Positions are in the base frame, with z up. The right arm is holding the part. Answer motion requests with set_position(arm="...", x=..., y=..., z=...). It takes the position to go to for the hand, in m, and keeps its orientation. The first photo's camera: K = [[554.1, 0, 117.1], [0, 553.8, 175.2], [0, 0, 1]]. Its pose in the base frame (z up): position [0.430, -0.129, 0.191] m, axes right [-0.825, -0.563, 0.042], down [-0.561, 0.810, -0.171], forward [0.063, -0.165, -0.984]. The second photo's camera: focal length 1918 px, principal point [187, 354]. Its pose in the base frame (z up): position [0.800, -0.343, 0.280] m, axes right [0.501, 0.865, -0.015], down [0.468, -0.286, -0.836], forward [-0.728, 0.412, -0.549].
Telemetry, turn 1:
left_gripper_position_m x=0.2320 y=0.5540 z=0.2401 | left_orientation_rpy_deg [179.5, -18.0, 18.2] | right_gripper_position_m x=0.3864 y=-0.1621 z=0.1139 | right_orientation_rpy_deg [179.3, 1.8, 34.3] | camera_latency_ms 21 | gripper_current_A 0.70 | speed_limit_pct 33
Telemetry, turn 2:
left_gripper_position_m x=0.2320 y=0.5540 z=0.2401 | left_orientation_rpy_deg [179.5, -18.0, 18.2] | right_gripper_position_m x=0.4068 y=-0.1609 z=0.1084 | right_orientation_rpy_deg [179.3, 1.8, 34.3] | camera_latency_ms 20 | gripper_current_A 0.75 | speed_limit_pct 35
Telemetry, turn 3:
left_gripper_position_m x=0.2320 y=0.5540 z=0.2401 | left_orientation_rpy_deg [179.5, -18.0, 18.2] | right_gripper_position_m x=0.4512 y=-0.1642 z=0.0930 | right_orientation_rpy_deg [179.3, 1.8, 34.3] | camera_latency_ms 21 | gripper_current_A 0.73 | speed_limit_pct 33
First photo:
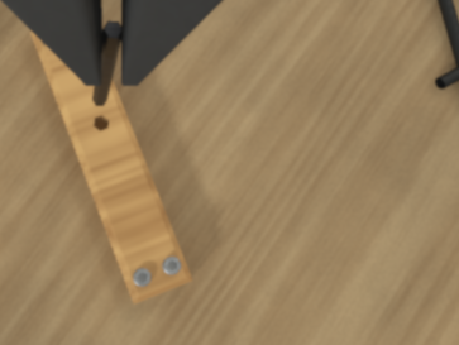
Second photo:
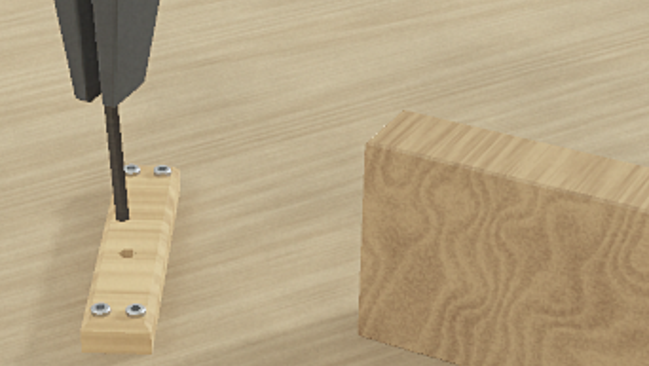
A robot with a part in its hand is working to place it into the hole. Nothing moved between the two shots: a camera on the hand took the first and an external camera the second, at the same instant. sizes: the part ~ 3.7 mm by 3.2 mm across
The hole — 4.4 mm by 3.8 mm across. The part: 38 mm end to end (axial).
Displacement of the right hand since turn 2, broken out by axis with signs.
x=0.0444 y=-0.0033 z=-0.0154
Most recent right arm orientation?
[179.3, 1.8, 34.3]
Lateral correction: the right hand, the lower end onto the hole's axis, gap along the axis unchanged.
set_position(arm="right", x=0.4492, y=-0.1622, z=0.0930)
